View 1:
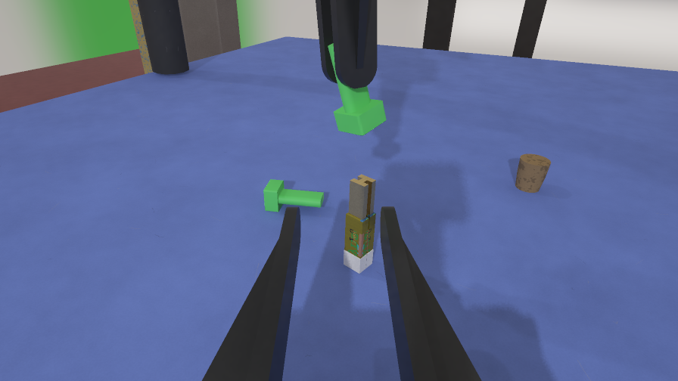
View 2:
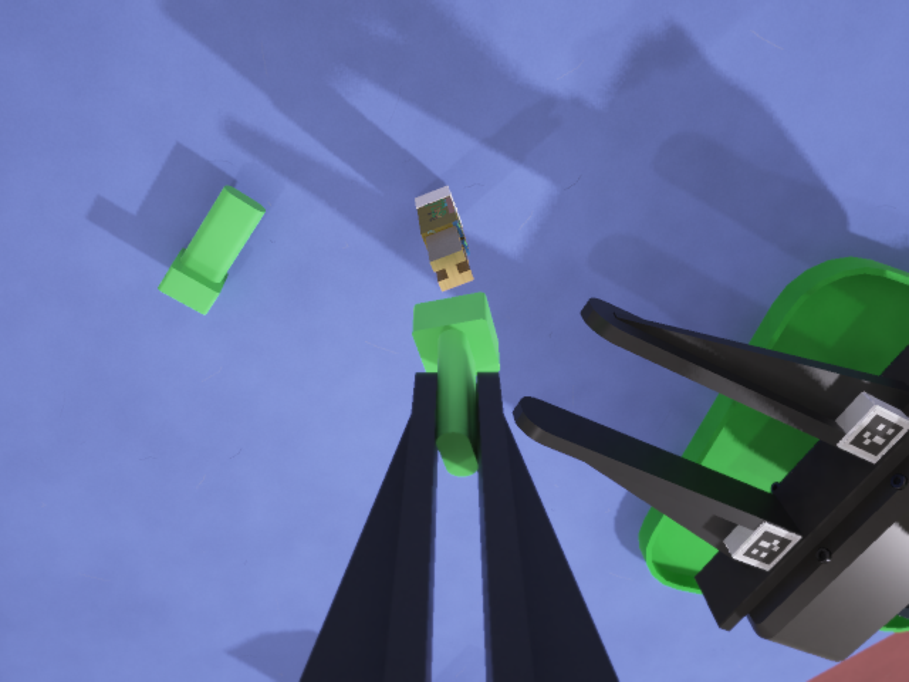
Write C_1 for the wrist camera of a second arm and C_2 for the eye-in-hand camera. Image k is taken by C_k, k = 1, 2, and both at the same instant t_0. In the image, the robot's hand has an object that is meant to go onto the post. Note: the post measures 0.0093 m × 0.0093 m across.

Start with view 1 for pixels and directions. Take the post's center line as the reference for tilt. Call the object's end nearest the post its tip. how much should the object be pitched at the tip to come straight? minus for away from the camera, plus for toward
+4°
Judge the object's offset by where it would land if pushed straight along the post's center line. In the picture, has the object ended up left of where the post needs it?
Yes
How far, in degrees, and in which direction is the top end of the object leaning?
15° to the left
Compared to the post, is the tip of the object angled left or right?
Right.
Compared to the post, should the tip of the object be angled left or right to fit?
Left.
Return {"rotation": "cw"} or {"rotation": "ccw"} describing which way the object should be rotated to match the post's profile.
{"rotation": "ccw"}
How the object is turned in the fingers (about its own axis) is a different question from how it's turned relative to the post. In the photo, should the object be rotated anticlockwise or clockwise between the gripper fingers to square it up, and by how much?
It should be rotated 13° clockwise between the fingers.
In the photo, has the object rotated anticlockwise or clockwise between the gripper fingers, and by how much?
It has rotated 13° anticlockwise between the fingers.
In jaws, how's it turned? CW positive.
-13°
